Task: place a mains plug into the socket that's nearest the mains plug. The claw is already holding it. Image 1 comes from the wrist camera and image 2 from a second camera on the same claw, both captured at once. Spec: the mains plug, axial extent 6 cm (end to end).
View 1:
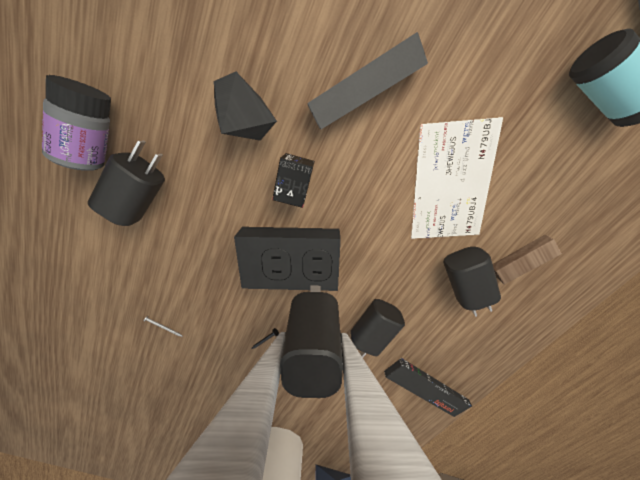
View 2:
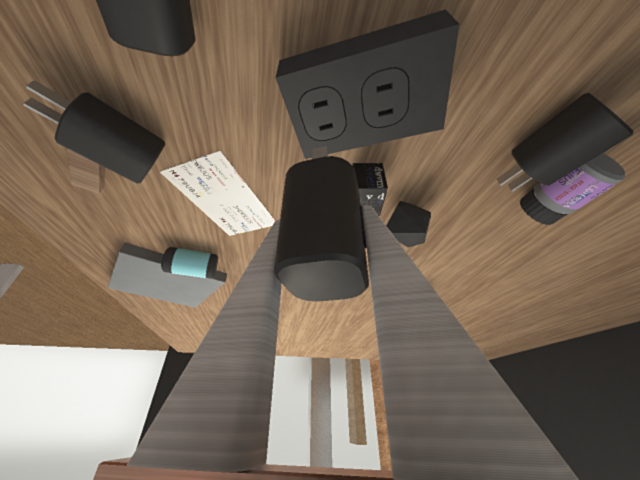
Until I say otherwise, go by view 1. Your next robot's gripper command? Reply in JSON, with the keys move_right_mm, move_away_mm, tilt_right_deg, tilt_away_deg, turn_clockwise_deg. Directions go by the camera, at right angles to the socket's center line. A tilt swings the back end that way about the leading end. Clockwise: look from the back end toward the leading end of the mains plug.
{"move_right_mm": -0.2, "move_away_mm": 0.3, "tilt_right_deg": -1, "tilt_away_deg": 0, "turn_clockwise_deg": 0}
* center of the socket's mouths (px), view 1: [317, 265]
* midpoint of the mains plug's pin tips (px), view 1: [315, 294]
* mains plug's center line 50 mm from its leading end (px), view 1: [312, 358]
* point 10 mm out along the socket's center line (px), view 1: [316, 272]
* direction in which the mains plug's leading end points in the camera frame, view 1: [0.02, -0.42, 0.91]
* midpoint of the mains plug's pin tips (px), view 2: [323, 160]
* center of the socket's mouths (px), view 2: [323, 116]
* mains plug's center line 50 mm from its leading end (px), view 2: [323, 256]
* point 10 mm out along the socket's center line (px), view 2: [323, 126]
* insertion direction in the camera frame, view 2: [0.00, -0.82, 0.57]
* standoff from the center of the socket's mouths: 36.4 mm
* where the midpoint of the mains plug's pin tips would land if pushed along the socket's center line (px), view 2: [322, 116]
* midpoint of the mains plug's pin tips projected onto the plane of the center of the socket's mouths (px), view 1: [317, 265]
